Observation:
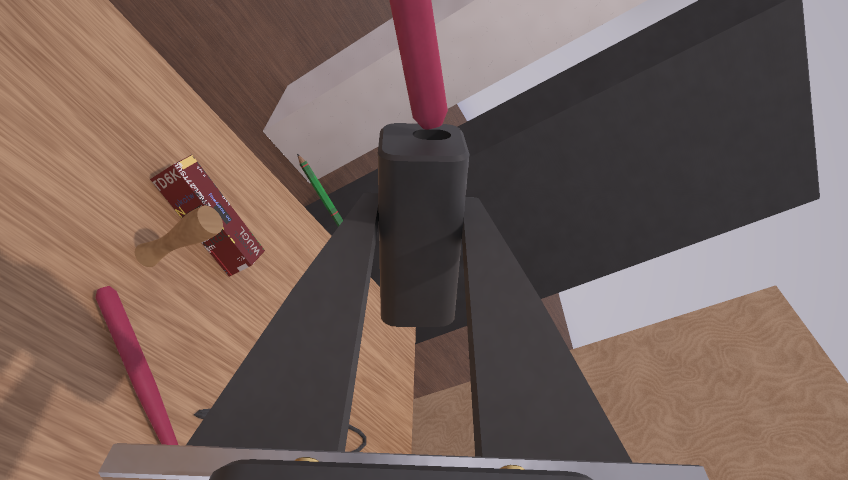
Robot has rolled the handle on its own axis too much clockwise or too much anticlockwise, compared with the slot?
anticlockwise

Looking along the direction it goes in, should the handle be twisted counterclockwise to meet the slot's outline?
No.

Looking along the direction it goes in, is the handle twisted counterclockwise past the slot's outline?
Yes.

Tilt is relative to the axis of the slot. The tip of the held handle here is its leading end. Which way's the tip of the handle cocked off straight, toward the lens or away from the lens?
Away

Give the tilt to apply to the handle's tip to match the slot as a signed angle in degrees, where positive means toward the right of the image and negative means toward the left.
-12°

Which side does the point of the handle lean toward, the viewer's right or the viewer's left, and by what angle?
The viewer's right, 12°
